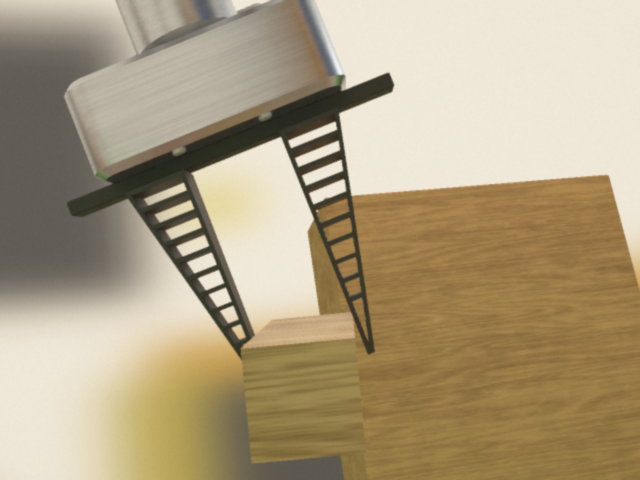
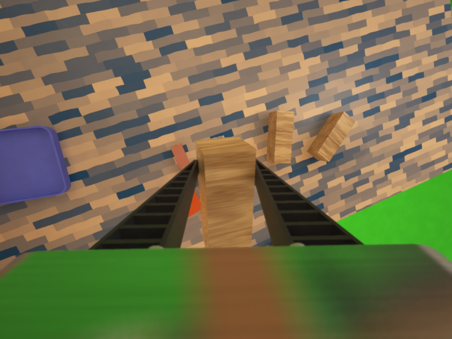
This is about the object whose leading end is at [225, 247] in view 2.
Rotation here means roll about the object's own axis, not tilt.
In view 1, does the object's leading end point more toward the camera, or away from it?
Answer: toward
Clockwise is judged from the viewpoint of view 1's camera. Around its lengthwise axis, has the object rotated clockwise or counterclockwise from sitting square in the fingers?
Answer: clockwise
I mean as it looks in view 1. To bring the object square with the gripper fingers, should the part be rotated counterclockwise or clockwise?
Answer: counterclockwise
